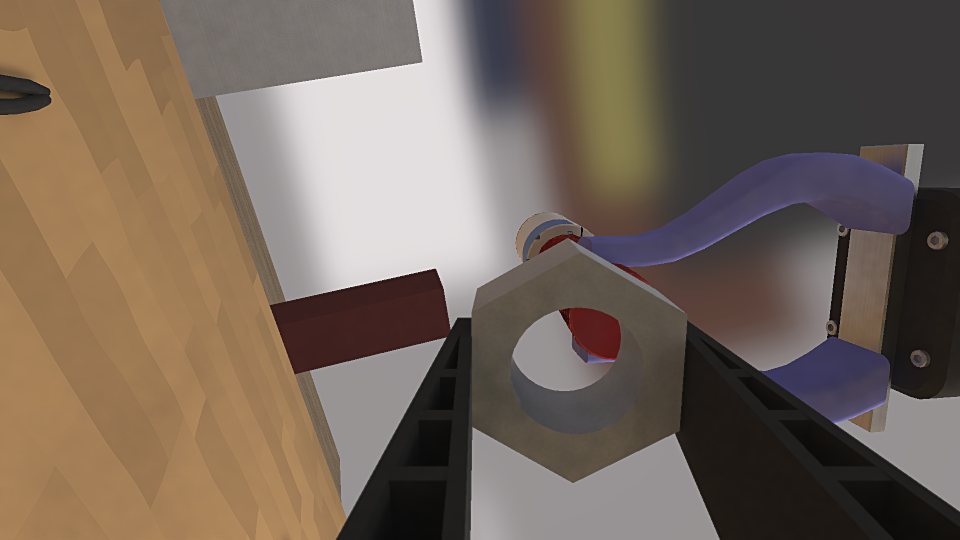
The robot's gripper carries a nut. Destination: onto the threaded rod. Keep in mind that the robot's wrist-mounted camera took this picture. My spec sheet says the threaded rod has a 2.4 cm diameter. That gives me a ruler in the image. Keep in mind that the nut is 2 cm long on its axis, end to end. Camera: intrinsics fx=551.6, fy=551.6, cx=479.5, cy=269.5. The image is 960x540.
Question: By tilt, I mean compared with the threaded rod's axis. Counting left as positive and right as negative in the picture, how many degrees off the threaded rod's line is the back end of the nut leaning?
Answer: 3°
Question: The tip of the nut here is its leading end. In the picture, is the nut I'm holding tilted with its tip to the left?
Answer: No
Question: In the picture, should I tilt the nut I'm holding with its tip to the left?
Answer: Yes
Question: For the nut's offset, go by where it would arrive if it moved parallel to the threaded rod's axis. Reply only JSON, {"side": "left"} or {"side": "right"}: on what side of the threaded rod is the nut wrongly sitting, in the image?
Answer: {"side": "left"}
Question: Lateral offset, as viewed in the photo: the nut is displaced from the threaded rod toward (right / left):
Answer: Left
